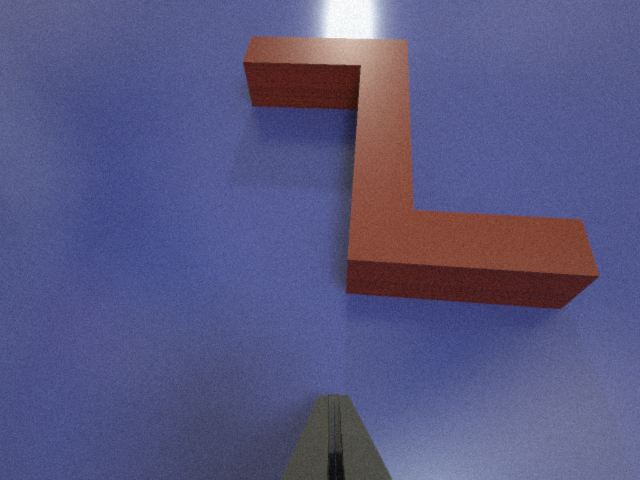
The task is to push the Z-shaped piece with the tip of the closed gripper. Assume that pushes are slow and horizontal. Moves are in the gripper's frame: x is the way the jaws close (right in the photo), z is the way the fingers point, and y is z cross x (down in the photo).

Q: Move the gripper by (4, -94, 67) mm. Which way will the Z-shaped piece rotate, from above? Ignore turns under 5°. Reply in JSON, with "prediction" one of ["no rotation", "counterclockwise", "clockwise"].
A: {"prediction": "no rotation"}

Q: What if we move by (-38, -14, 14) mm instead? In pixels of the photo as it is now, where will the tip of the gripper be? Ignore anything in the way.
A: (229, 359)

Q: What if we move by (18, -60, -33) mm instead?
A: (403, 234)
